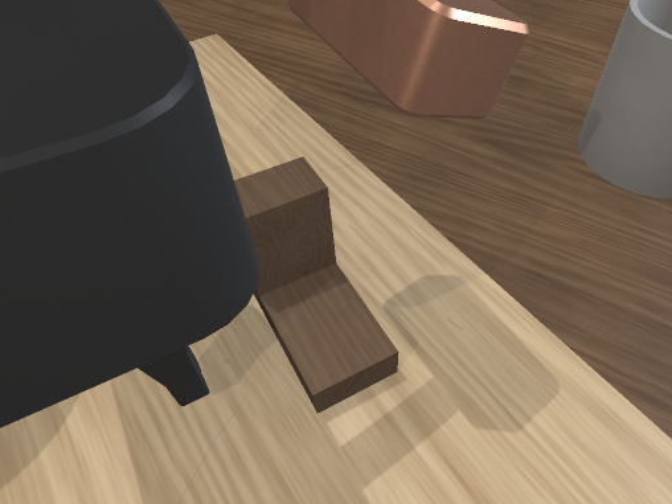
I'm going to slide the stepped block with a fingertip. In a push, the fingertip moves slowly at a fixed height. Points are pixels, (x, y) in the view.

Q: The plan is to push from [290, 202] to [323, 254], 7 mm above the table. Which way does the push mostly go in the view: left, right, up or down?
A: down

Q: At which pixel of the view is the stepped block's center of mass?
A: [301, 278]

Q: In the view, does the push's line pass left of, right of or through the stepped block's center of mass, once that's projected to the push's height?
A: Right of it

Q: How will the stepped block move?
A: It slides, and turns clockwise by about 15° (seen from above).
